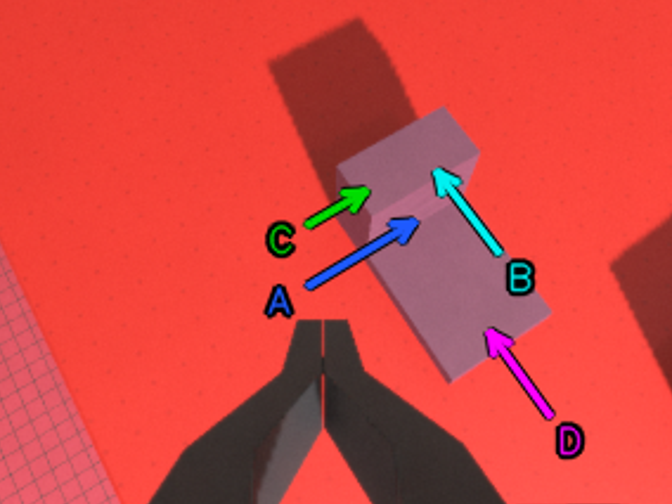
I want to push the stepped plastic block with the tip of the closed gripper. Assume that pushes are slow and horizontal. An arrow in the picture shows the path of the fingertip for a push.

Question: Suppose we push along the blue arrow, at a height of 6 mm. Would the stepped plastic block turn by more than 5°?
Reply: Yes.

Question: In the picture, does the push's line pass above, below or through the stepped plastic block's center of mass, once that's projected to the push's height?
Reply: Above it

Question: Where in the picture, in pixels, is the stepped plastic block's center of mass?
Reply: (421, 220)

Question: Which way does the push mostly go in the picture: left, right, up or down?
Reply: right

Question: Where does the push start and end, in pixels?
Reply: From (309, 285) to (413, 222)
